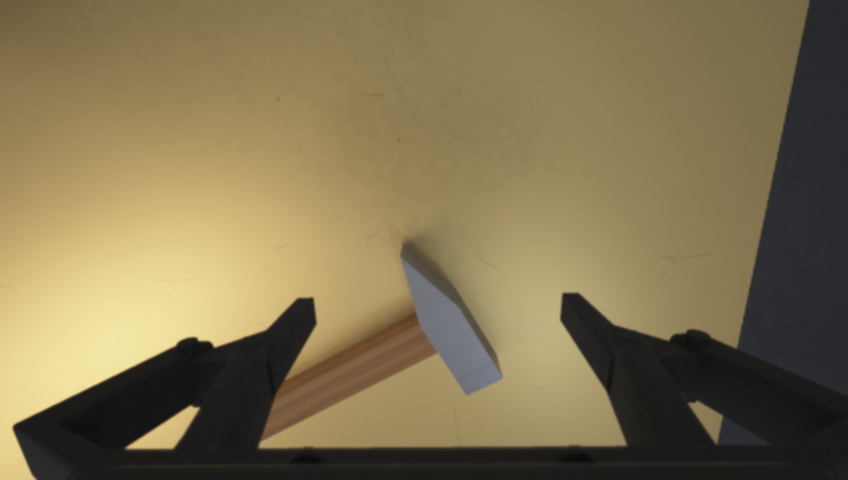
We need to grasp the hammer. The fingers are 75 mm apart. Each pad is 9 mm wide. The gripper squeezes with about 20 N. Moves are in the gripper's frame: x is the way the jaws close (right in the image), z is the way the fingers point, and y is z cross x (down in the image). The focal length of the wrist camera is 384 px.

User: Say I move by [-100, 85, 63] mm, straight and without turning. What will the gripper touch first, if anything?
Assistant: Nothing

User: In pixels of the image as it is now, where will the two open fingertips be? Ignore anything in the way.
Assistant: [182, 400] and [320, 399]

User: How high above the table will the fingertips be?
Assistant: 39 mm
